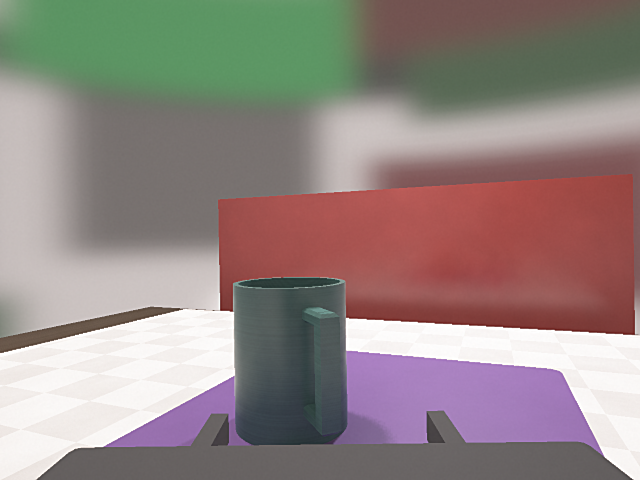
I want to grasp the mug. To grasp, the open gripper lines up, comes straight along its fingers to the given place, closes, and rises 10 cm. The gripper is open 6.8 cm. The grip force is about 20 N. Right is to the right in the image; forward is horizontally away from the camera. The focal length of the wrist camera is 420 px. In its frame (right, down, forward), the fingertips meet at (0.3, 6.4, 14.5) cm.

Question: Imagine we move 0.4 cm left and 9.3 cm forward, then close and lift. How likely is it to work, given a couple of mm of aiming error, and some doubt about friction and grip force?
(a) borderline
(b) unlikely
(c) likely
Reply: a

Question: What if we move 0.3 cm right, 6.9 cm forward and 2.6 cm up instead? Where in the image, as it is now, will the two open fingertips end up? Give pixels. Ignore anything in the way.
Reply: (263, 315) and (397, 313)

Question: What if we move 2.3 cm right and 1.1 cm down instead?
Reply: (297, 457) and (494, 455)

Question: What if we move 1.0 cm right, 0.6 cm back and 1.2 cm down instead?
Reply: (255, 468) and (459, 466)

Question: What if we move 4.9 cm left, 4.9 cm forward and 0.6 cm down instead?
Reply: (145, 394) and (292, 392)
